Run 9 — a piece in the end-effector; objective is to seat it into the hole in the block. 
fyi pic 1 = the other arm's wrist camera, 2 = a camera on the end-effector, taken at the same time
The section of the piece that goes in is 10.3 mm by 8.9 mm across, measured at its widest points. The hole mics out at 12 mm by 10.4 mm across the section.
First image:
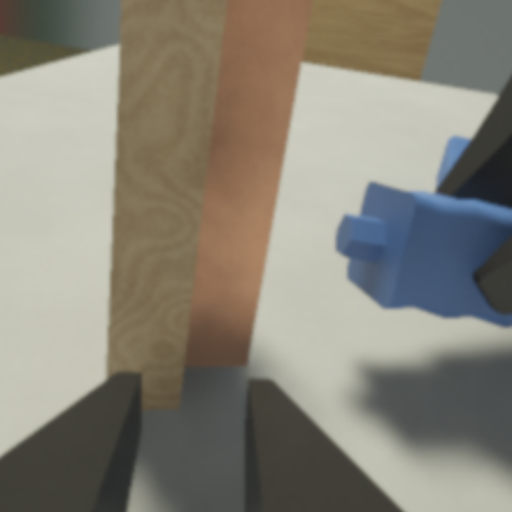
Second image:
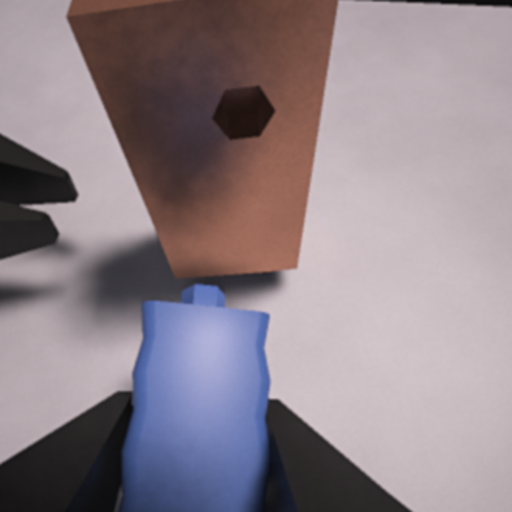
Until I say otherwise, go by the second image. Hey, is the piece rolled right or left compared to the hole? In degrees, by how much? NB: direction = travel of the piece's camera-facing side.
15° right

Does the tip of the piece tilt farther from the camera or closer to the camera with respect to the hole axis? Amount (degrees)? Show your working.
Tip at (203, 292)
30 mm back along its center line: (194, 427)
If it were straight, that would be at (204, 426)
The difference has a component of 2.6 px farther from the camera
At about 0.85 px/mm, that's 2.6 / 0.85 = 3.1 mm
Its back end leans asin(3.1 / 30) = 6° that way, so its tip points closer to the camera
Final answer: 6° closer

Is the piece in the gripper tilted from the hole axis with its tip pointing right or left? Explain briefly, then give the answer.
Tip at (203, 292)
30 mm back along its center line: (194, 427)
If it were straight, that would be at (204, 426)
The difference has a component of 11.2 px left
At about 4.99 px/mm, that's 11.2 / 4.99 = 2.2 mm
Its back end leans asin(2.2 / 30) = 4° that way, so its tip points right
Final answer: right

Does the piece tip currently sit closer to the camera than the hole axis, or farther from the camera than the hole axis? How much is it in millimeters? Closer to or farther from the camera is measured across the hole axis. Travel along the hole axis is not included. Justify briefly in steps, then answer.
The second image: tip at (203, 292), hole at (243, 114)
The first image: tip at (342, 234), hole at (263, 74)
Let g be the gap along the axis, d the offset away from the second image's camera, and s the offset to the right in the second image
s ≈ -9.7 mm
In the second image it looks 36.0 mm out along the axis: 0.58 g + 0.81 d + 0.09 s = 36.0
In the first image it looks 21.1 mm out along the axis: 0.97 g - 0.02 d - 0.23 s = 21.1
Solving: g = 20.1 mm, d = 31.1 mm
Final answer: 31.1 mm farther

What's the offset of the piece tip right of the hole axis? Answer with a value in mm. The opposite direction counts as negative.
-9.7
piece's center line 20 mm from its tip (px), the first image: (427, 249)
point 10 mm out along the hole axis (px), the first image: (309, 78)
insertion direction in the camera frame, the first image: [-0.98, -0.05, -0.19]
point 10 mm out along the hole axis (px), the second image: (247, 151)
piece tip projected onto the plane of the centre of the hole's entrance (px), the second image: (203, 225)
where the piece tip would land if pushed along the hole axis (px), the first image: (253, 230)
